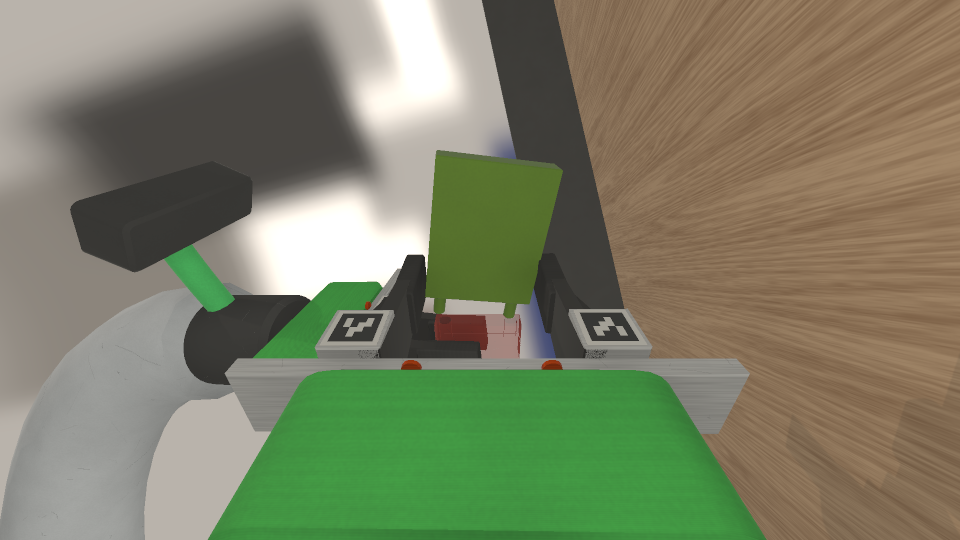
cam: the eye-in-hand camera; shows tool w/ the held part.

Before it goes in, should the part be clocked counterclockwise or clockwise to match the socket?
clockwise
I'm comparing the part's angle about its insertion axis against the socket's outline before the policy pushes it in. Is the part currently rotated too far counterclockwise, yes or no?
Yes.
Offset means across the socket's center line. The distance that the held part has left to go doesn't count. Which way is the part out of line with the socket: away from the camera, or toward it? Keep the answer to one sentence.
It is out of line toward the camera.
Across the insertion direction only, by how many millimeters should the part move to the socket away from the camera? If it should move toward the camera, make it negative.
+8.0 mm
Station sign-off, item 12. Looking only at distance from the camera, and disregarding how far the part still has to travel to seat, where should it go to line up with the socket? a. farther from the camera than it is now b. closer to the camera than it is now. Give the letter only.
a
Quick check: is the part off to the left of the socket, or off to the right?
It's off to the left.
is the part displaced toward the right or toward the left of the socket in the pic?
toward the left
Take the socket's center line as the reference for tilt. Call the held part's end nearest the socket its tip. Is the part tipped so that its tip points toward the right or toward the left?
Its tip points toward the left.
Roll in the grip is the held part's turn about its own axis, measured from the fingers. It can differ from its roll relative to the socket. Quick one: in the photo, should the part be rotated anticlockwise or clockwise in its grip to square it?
It should be rotated clockwise in its grip.
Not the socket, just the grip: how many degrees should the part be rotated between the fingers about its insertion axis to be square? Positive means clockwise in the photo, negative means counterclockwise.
4.8°
